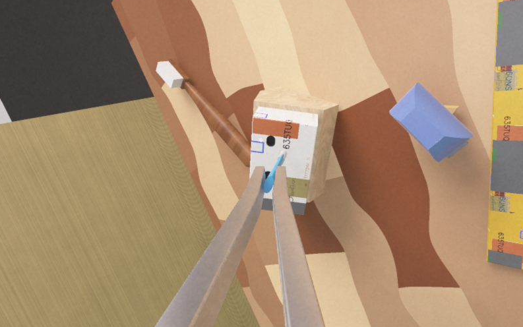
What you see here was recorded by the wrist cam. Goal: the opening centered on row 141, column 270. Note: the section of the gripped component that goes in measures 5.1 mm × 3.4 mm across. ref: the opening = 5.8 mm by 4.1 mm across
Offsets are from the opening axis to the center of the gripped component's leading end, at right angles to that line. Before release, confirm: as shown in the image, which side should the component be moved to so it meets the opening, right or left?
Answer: Left

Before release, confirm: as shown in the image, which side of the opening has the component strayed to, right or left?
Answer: Right

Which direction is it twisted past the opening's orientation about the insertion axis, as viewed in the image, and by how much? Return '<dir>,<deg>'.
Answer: clockwise,13

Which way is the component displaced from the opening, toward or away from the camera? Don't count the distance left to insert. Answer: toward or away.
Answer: away

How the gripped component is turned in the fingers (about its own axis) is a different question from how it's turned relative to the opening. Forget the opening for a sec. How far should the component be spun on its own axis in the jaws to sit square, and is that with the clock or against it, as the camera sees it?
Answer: 20 degrees against the clock

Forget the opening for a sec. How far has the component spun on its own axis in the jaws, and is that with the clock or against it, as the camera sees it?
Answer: 20 degrees with the clock

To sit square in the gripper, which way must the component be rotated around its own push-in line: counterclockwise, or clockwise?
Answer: It must be rotated counterclockwise, by 20 degrees.

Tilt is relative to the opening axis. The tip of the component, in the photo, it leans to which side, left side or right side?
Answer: right

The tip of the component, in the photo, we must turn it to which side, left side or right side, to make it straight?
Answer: left

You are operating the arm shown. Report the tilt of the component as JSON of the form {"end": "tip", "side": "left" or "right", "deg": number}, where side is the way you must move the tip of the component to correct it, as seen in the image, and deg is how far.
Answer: {"end": "tip", "side": "left", "deg": 6}
